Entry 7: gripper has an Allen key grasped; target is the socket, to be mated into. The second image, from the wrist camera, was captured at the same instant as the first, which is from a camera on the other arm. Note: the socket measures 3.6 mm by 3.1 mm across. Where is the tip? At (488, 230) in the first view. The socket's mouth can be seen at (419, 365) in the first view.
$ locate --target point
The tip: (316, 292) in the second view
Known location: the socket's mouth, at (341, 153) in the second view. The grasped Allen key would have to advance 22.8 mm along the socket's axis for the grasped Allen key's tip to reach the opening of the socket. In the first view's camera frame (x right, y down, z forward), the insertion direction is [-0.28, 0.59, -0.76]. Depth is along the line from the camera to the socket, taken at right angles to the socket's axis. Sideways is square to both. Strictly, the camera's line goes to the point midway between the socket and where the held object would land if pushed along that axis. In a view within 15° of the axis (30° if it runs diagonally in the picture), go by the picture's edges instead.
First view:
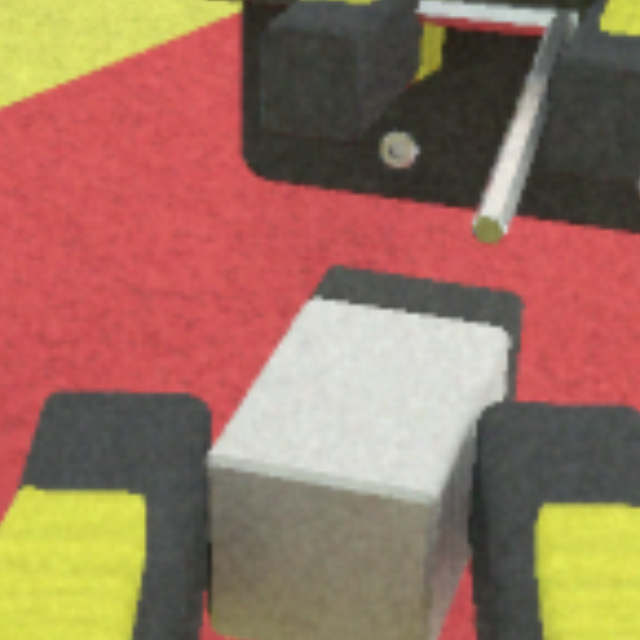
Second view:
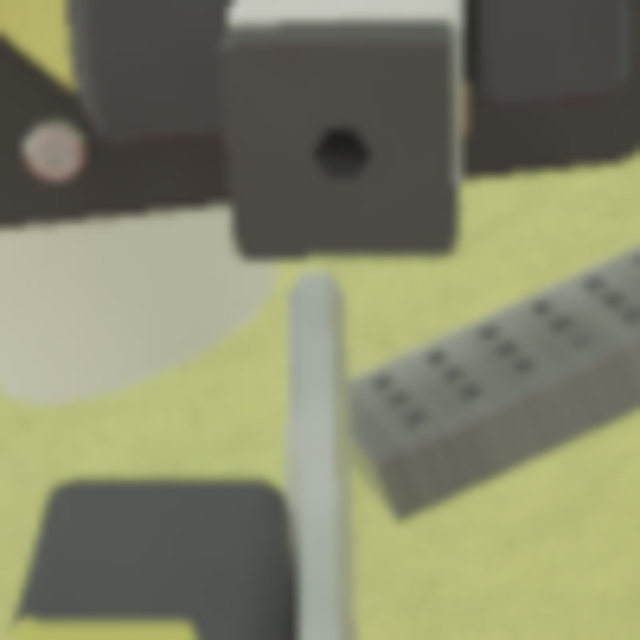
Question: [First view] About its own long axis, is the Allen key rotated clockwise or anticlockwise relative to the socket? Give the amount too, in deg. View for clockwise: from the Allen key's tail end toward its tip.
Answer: Unclear from this view: probably between 10 degrees clockwise and 18 degrees anticlockwise. A closer look or another angle would help.
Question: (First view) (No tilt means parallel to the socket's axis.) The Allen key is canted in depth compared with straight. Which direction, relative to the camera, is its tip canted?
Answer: Toward the camera
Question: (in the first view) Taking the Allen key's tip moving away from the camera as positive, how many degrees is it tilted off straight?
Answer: -3°
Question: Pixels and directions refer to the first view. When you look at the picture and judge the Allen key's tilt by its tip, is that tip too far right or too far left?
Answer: The tip is too far right.
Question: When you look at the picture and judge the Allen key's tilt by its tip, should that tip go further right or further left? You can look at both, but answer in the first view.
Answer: The tip should go further left.
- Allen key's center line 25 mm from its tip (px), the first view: (527, 121)
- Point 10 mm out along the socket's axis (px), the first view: (451, 301)
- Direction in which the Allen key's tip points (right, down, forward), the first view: [-0.21, 0.58, -0.78]
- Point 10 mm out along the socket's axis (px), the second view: (332, 210)
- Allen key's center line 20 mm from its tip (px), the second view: (318, 463)
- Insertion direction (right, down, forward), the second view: [0.01, -0.54, 0.84]
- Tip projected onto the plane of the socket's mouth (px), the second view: (339, 153)
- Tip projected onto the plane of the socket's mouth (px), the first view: (421, 365)
